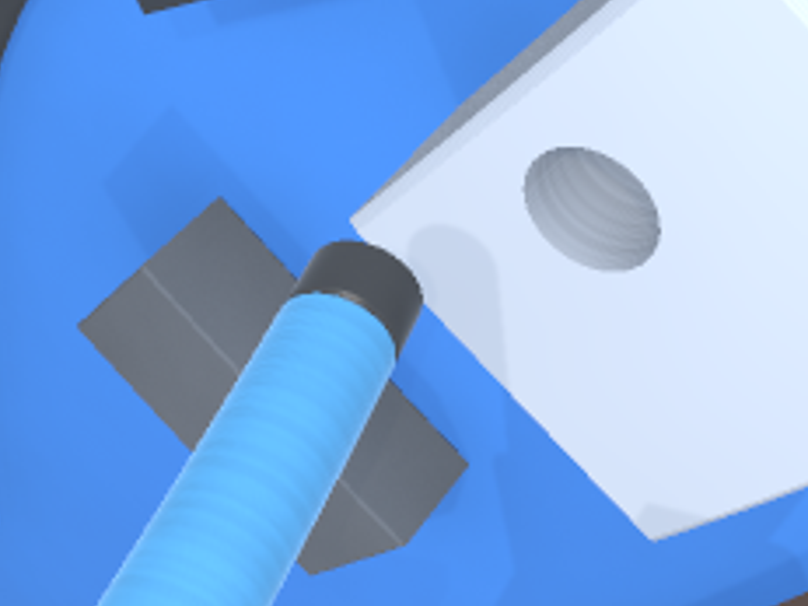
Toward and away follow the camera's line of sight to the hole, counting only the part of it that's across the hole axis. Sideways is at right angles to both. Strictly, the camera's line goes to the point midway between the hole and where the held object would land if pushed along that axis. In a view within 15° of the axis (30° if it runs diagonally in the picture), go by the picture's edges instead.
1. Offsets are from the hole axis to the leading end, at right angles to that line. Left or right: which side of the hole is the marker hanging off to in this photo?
left
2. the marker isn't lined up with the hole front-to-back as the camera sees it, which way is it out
back, away from the camera
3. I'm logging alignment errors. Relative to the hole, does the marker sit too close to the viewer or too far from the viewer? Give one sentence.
It sits too far from the viewer.
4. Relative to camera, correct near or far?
Near
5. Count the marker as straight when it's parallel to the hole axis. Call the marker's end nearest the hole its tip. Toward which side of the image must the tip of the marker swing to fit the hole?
Right
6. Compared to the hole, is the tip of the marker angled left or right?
Left.
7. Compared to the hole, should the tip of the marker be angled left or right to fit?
Right.
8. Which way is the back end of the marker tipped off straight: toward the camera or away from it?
The back end is tipped toward the camera.
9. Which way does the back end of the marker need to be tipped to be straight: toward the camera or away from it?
The back end needs to be tipped away from the camera.
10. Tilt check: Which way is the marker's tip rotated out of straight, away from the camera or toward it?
The tip is rotated 6.5° away from the camera.
